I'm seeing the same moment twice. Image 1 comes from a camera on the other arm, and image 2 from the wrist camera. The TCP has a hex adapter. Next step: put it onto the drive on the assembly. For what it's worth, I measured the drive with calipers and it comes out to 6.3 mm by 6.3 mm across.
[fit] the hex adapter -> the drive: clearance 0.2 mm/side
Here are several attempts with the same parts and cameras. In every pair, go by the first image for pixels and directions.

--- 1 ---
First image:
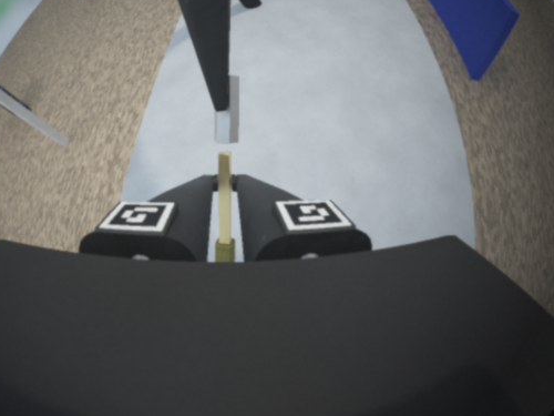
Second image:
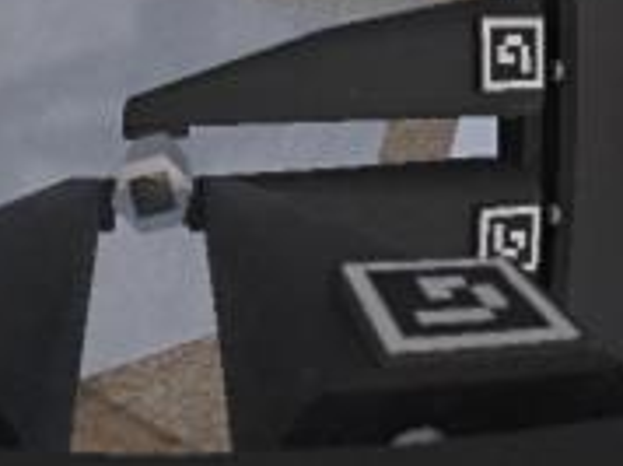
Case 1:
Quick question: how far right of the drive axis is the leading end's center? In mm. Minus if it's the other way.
1.0

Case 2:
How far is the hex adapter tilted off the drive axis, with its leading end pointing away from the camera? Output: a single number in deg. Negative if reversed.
-2

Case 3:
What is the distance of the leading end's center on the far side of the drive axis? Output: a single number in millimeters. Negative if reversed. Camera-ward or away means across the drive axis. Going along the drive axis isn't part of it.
2.0

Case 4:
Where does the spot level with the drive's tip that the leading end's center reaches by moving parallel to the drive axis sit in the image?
(226, 151)

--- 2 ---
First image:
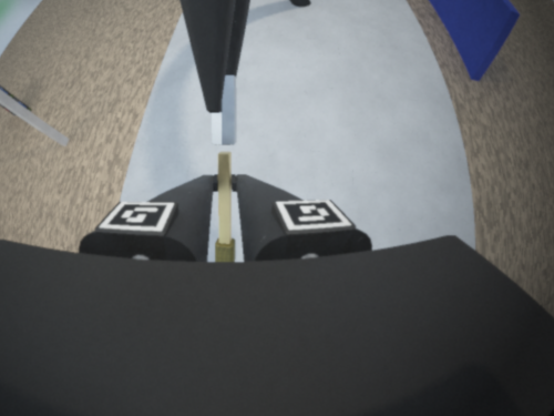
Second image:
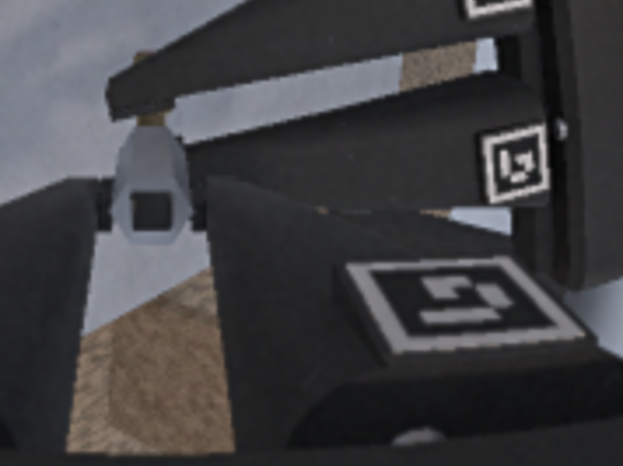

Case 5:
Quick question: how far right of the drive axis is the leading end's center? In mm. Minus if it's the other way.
0.0

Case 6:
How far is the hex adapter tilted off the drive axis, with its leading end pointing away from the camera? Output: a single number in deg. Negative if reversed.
0

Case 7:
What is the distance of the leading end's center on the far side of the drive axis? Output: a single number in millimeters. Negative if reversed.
0.0

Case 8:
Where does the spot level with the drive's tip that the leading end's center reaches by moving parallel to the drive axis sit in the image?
(224, 152)

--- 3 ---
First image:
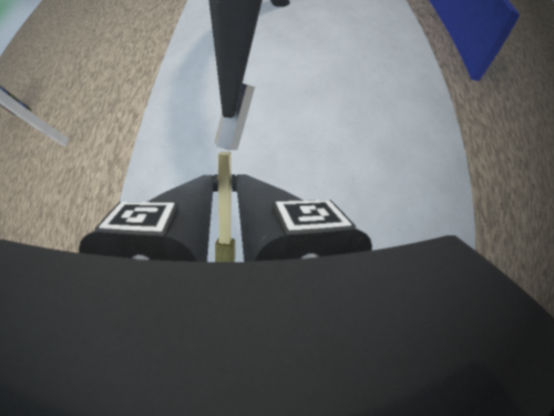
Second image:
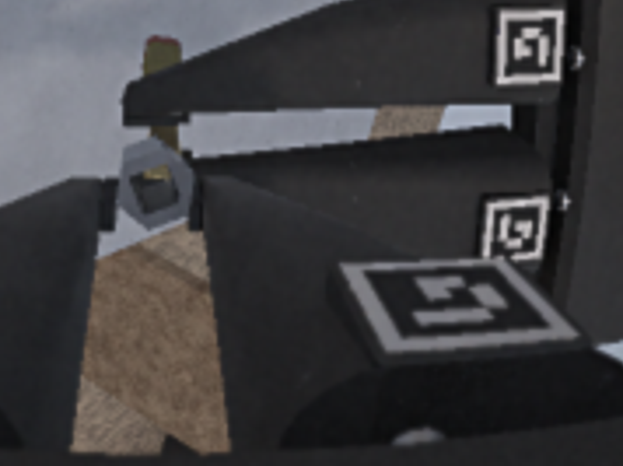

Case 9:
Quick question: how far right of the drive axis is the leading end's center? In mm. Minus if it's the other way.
0.5

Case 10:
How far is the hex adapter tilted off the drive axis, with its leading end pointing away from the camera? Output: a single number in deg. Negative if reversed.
3

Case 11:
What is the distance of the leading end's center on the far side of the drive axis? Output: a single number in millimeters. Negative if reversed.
2.7

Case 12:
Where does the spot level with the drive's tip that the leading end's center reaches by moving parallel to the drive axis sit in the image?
(225, 151)

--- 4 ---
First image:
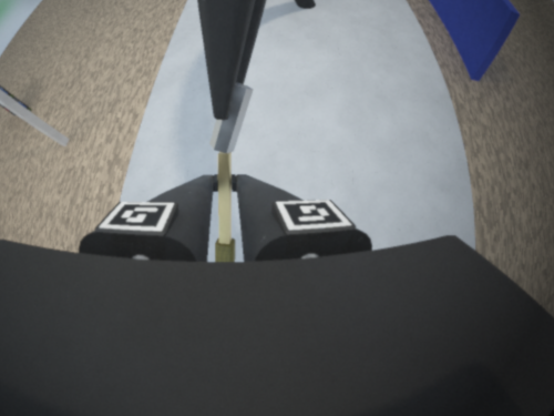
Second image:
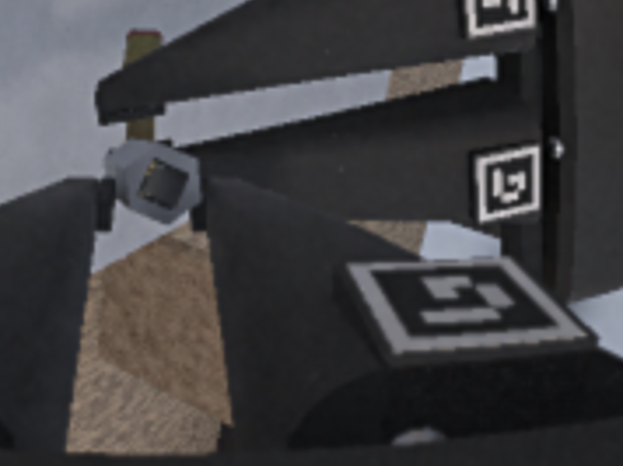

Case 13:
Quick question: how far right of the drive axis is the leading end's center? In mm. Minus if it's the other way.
-1.6

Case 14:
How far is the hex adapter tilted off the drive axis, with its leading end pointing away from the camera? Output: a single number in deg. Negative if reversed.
13

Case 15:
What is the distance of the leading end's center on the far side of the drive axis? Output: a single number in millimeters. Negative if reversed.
1.6

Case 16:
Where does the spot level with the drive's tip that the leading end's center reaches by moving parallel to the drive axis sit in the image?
(221, 151)

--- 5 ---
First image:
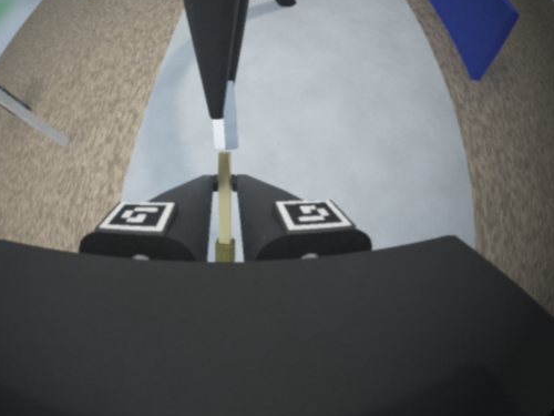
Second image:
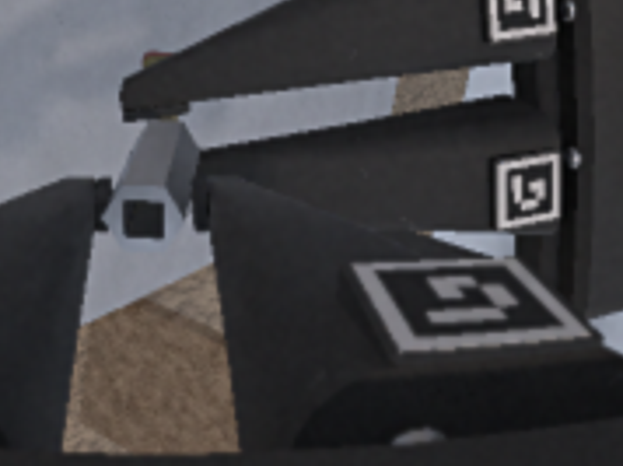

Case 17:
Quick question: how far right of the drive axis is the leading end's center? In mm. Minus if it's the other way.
1.3

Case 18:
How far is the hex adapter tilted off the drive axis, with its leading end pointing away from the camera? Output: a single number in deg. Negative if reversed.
-8

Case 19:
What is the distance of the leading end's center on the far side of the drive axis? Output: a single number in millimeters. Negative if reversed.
-0.4

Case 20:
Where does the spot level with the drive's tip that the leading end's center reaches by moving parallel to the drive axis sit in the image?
(227, 152)

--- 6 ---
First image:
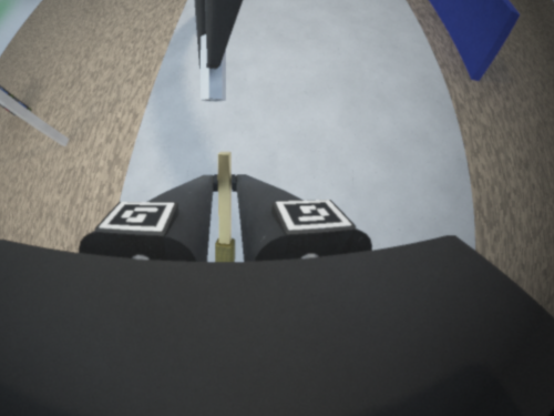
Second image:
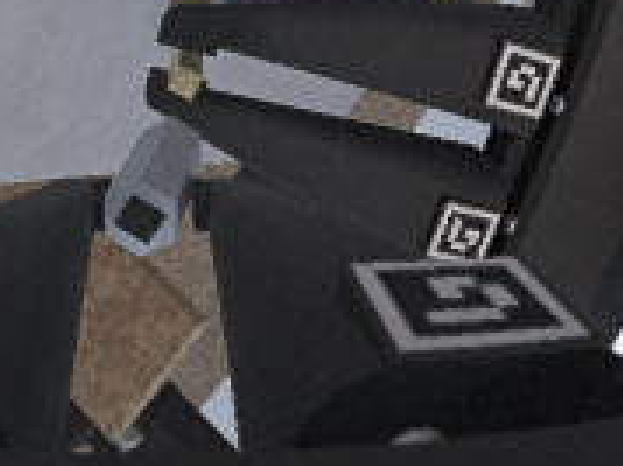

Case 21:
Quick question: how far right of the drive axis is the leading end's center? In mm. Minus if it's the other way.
-5.5

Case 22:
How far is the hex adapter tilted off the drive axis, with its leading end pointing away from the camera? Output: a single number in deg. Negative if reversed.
-7

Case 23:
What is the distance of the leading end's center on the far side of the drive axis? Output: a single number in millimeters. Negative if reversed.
1.1

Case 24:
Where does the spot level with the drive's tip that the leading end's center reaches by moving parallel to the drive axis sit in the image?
(214, 152)
